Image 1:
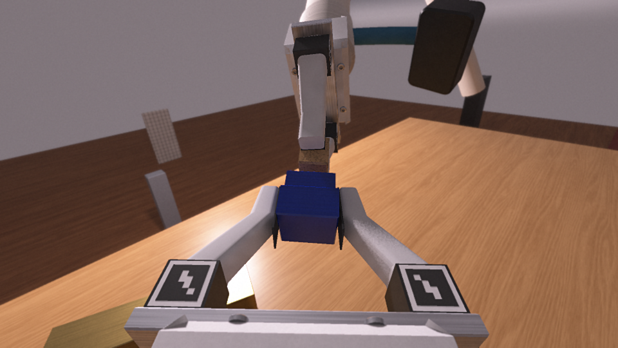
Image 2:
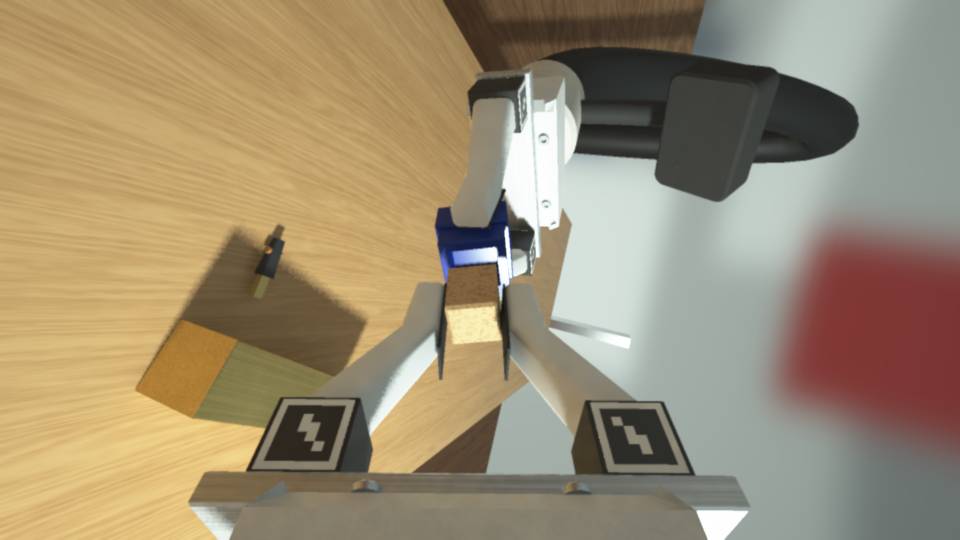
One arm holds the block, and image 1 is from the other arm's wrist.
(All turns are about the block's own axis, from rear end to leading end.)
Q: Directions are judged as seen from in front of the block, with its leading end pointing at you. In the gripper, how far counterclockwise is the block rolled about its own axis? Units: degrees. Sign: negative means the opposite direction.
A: -8.0

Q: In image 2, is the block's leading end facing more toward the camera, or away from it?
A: away

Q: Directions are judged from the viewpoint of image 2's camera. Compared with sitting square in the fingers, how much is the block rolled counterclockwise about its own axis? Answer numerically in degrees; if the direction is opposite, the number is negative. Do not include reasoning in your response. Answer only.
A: 8.0

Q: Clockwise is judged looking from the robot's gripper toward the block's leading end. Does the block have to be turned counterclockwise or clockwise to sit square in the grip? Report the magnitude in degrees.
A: 8.0 degrees clockwise
